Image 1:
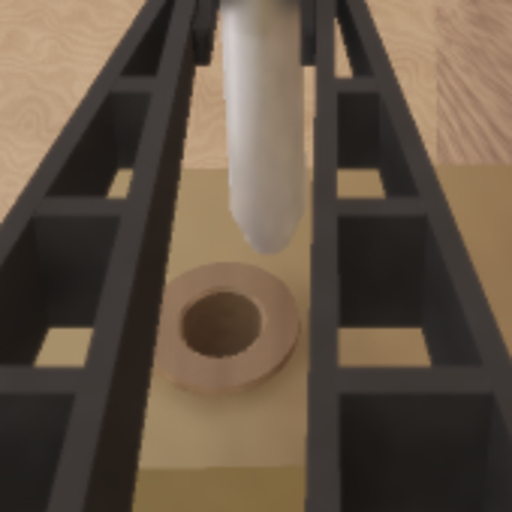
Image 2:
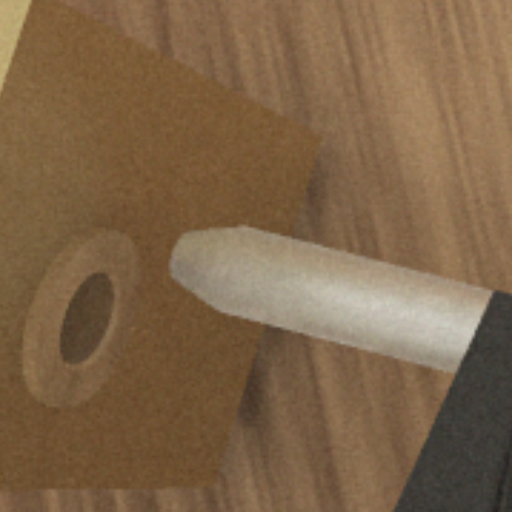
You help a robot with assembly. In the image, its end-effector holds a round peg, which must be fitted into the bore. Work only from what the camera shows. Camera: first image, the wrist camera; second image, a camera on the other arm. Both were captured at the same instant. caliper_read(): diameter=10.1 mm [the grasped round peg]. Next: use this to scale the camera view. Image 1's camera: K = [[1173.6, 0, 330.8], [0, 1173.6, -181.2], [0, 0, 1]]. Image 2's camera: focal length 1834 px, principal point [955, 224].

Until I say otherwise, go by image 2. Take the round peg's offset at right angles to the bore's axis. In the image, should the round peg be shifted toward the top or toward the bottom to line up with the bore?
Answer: Toward the bottom
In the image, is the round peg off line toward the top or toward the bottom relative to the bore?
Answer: Toward the top
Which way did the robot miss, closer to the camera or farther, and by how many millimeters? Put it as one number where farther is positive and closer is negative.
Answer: +6 mm
